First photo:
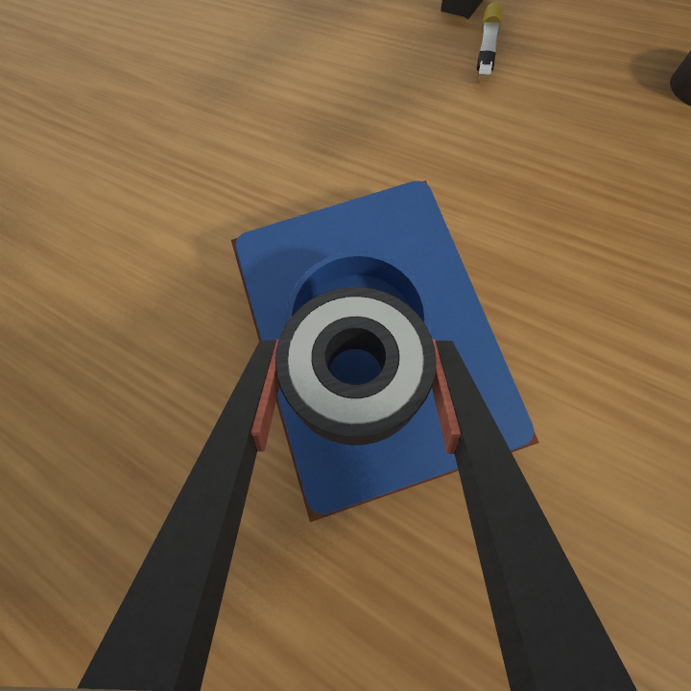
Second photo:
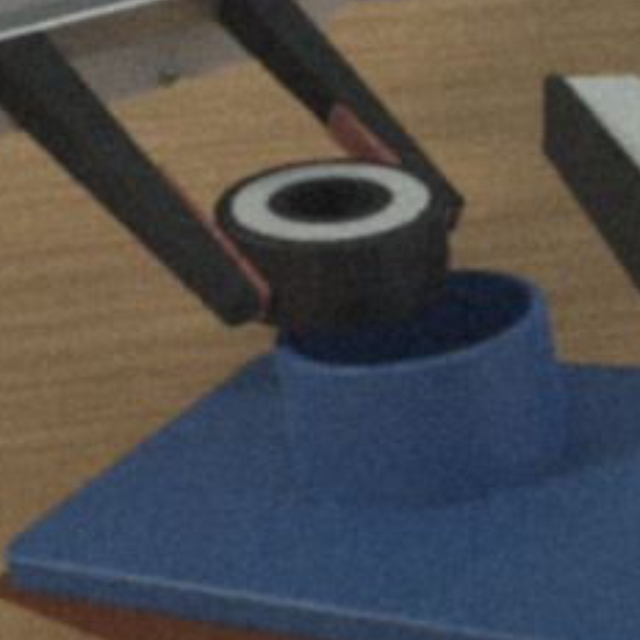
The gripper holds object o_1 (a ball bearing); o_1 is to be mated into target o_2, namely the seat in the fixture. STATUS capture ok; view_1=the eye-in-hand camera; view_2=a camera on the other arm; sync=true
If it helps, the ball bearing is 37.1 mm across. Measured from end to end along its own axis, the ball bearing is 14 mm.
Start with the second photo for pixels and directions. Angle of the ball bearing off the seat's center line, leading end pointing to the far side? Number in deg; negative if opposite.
8

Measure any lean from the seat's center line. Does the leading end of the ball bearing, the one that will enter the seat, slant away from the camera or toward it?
away

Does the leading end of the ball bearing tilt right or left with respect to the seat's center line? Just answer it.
left

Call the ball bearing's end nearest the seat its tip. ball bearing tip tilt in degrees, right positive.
-7

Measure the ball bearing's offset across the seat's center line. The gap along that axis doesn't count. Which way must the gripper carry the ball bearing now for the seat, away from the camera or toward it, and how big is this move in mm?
Toward the camera, 13 mm.

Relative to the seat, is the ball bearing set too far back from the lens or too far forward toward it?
Too far back from the lens, 13 mm.

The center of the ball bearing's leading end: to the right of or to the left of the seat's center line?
left

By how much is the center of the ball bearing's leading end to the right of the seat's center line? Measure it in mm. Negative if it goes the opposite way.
-10
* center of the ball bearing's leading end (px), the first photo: (355, 373)
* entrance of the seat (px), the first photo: (357, 317)
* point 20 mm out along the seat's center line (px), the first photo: (358, 292)
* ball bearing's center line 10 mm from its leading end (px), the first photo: (355, 360)
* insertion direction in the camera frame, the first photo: [0.02, 0.21, 0.98]
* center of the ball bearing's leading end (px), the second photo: (335, 278)
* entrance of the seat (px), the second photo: (407, 314)
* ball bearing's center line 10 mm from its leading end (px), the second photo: (331, 220)
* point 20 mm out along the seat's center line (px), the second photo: (383, 187)
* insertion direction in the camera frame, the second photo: [0.19, 0.98, 0.09]
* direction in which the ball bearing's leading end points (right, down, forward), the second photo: [0.07, 0.97, 0.23]
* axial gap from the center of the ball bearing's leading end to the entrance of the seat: 3 mm
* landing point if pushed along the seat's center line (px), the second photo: (338, 298)
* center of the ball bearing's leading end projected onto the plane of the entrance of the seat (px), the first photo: (355, 375)
